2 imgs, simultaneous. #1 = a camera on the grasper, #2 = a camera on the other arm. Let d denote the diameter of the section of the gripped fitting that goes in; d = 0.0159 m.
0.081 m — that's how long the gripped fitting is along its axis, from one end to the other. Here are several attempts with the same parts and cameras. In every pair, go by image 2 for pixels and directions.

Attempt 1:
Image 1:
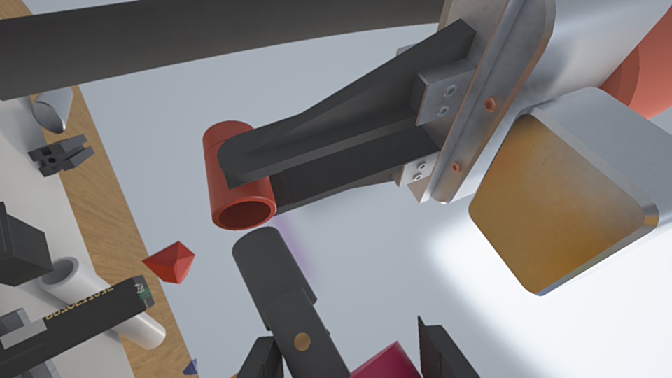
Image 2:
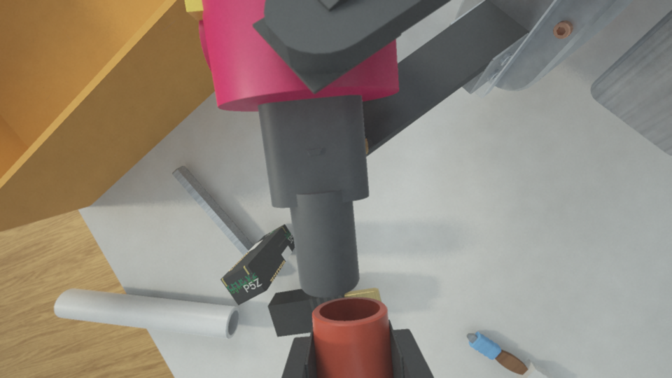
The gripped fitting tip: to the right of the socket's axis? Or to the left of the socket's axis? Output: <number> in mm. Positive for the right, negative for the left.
-5
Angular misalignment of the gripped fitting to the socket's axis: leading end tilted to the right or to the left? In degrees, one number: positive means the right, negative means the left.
1
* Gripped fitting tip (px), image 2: (330, 281)

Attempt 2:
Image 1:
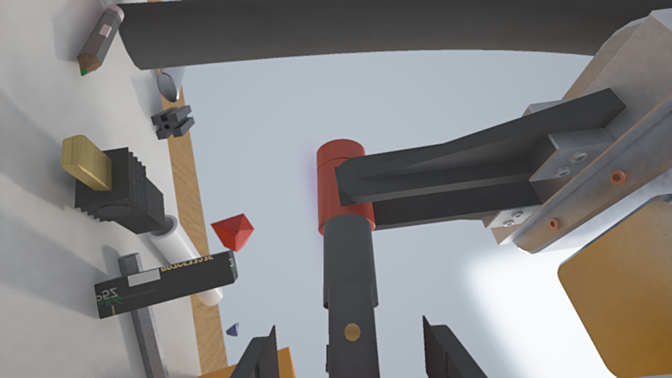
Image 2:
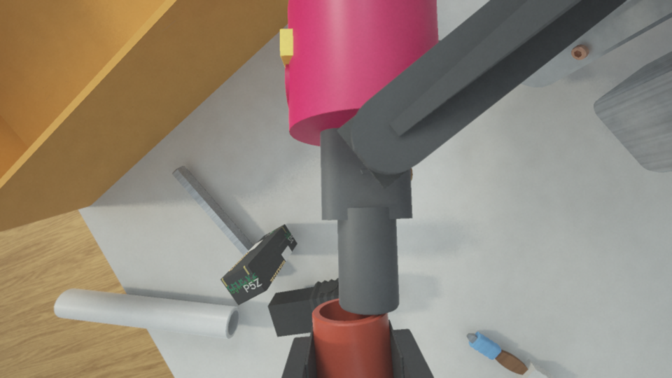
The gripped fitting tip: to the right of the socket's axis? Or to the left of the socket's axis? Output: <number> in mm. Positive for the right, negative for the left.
5
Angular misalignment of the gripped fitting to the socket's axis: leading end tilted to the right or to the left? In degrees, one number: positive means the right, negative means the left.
-3
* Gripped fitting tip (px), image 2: (369, 304)

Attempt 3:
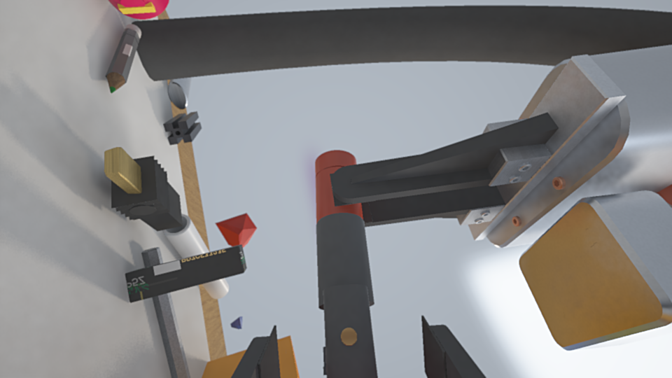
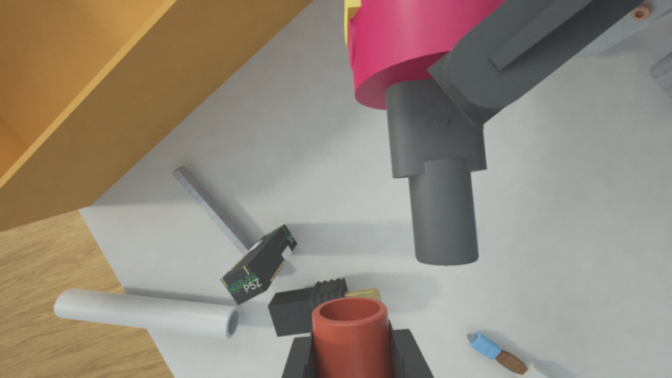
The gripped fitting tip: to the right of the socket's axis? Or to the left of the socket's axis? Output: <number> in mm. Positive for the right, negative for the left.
27
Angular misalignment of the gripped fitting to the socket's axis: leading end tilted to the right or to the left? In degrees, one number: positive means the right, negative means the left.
0
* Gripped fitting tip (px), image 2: (446, 259)
